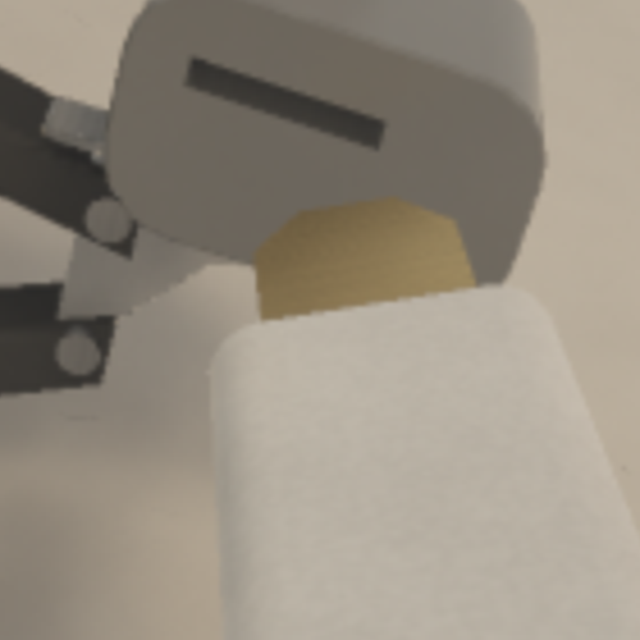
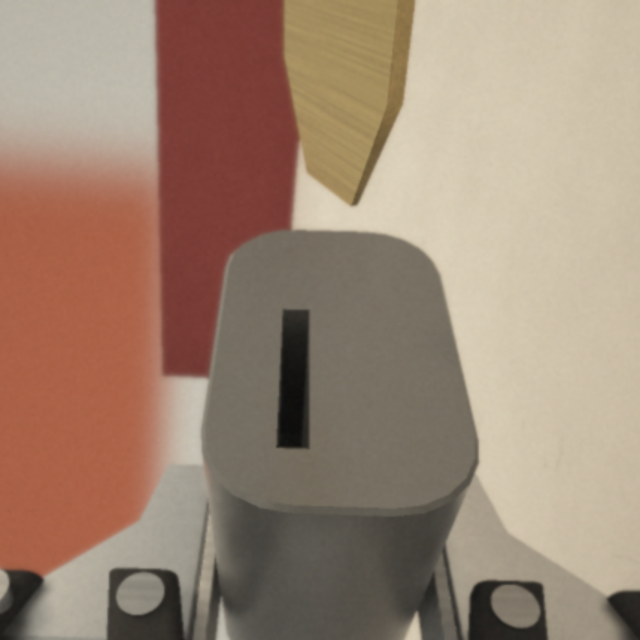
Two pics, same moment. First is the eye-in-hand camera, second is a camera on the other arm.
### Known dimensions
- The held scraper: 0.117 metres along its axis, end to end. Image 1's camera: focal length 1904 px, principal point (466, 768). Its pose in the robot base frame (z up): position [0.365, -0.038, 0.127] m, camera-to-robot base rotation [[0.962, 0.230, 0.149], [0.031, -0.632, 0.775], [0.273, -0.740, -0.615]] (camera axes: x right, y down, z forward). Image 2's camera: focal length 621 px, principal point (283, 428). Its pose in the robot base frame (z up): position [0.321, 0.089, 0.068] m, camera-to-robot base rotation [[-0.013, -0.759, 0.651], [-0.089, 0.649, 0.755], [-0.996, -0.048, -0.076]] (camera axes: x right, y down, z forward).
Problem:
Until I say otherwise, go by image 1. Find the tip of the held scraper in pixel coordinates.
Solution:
(346, 207)
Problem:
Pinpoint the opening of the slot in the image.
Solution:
(285, 104)
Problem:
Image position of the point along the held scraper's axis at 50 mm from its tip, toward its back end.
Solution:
(410, 495)
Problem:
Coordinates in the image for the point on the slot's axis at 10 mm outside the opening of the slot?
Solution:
(275, 138)
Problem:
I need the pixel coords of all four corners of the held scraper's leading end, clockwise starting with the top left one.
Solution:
(298, 211), (393, 196), (394, 203), (300, 218)
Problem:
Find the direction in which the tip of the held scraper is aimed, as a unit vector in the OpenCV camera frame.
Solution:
[-0.13, -0.59, 0.79]
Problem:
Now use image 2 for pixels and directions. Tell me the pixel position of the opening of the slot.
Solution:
(294, 371)
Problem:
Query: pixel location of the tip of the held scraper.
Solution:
(330, 188)
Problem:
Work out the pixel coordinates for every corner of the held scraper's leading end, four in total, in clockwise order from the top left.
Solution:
(306, 173), (313, 172), (357, 205), (350, 206)
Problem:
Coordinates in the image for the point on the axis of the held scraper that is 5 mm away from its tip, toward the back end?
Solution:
(334, 122)
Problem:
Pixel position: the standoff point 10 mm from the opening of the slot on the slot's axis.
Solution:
(298, 279)
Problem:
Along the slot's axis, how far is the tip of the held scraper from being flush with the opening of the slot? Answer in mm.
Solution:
14 mm
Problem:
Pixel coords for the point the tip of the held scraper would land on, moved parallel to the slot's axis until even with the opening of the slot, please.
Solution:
(320, 321)
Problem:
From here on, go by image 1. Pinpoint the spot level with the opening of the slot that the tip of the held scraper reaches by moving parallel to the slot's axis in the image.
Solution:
(356, 155)
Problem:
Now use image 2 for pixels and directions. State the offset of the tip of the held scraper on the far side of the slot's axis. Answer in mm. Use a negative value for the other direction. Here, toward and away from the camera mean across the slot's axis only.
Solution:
7
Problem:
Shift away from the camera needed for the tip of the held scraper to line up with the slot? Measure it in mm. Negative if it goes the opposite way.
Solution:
-7
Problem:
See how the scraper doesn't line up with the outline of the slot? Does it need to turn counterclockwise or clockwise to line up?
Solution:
clockwise
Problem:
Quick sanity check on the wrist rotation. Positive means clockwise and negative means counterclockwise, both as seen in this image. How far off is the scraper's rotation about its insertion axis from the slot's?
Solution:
-25°
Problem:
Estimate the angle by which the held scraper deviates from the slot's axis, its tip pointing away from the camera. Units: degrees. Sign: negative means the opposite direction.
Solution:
-8
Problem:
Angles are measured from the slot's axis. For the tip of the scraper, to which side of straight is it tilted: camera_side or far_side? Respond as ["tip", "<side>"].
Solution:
["tip", "camera_side"]
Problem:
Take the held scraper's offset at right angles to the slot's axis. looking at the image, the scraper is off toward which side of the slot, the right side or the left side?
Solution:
the right side
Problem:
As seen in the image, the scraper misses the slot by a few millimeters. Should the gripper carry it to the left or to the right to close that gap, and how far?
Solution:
To the left, 2 mm
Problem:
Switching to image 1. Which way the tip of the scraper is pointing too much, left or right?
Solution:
It points too much to the left.
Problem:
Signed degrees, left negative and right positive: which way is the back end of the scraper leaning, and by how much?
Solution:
+8°
